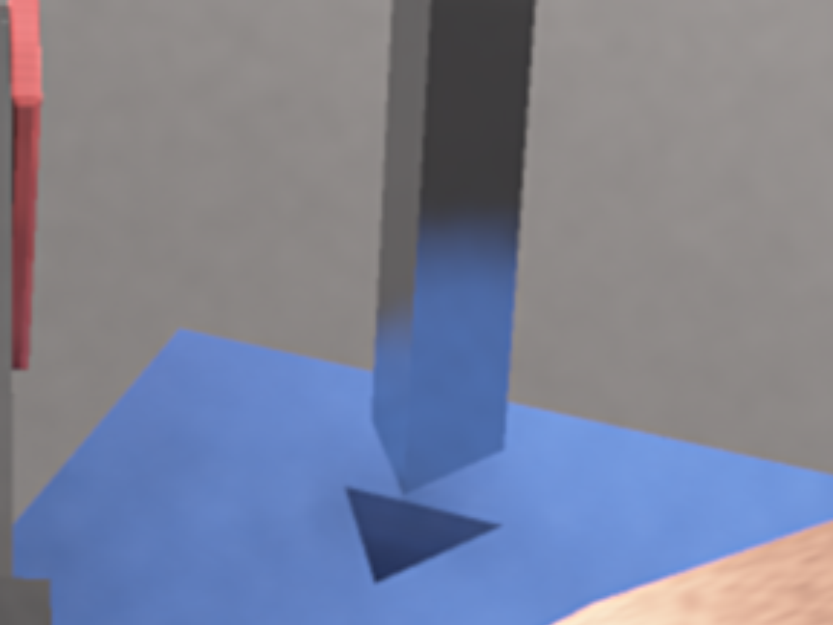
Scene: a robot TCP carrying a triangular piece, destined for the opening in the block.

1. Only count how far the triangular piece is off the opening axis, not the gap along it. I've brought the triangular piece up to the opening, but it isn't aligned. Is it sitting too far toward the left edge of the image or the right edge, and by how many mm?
The right edge, 0.9 mm

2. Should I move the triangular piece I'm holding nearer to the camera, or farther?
I should move it nearer.

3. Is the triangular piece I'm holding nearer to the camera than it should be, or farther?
It's farther than it should be.

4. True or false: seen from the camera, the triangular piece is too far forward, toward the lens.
False
